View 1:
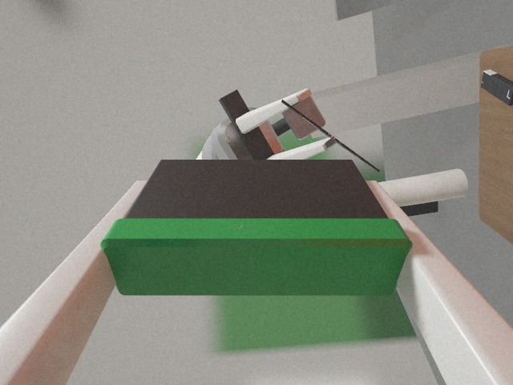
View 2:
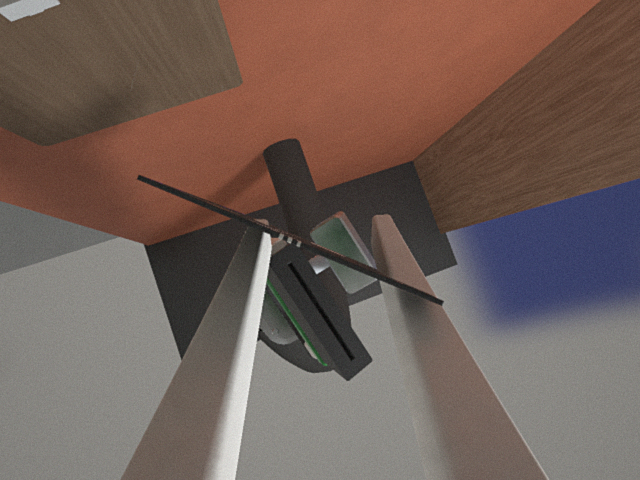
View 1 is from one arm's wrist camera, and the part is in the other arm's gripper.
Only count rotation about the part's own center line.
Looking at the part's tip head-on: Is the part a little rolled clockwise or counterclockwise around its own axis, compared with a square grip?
Counterclockwise
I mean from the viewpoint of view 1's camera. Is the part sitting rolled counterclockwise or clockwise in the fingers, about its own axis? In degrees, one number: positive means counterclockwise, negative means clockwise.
24.7
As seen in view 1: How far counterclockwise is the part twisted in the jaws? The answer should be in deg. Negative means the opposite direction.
24.7
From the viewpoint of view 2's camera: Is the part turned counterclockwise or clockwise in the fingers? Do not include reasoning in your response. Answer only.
Clockwise
